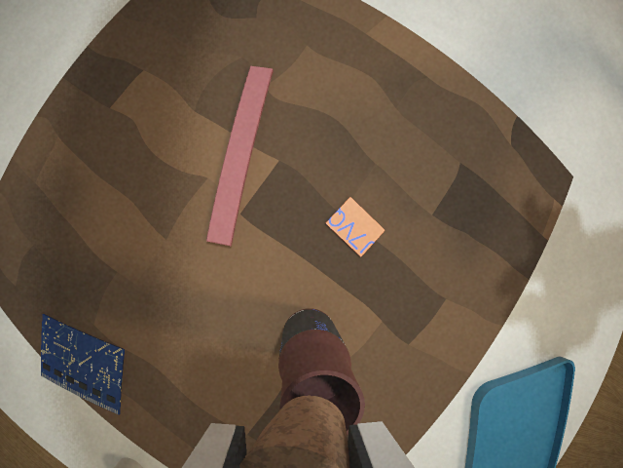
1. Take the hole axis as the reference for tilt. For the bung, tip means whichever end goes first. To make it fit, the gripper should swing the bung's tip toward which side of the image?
Left

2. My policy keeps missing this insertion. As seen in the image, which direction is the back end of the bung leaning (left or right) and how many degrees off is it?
Left, 11 degrees

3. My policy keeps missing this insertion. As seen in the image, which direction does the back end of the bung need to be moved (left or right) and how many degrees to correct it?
Right, 11 degrees

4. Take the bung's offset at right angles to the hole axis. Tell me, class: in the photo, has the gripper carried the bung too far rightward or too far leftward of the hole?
It has carried it too far leftward.
